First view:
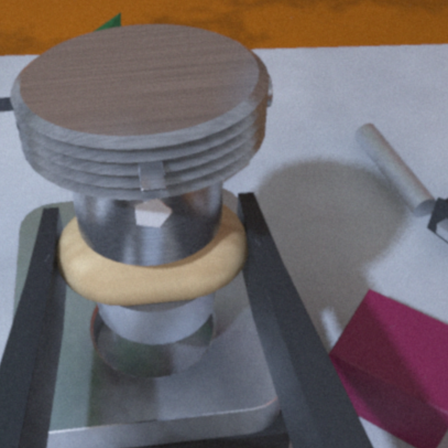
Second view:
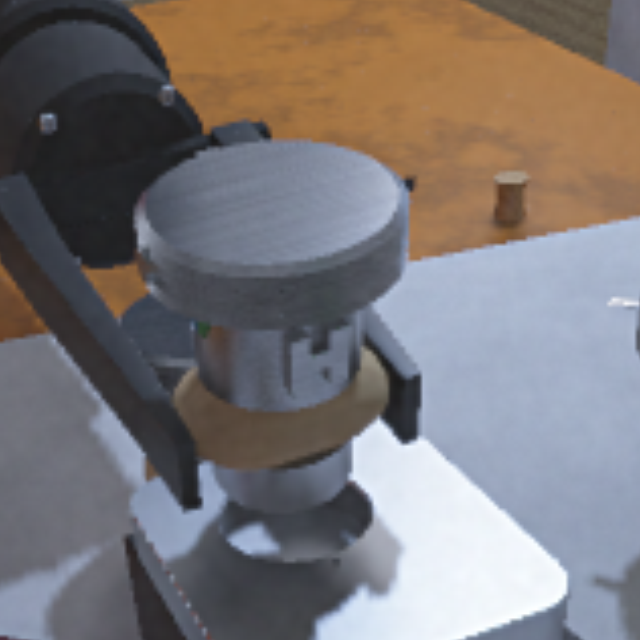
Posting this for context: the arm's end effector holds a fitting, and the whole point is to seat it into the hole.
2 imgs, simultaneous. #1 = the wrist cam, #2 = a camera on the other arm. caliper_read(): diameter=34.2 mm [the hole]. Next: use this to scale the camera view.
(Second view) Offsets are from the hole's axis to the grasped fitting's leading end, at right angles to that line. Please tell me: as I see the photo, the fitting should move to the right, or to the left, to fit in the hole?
To the right
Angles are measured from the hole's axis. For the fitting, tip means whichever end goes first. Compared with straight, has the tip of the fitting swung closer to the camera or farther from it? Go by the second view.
farther
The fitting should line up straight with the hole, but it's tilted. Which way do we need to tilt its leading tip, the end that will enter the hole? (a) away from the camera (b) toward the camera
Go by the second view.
b
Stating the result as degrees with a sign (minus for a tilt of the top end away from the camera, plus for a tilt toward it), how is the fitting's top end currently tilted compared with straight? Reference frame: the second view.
+6°
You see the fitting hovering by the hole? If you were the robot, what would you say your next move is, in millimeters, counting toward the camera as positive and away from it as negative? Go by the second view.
+1 mm
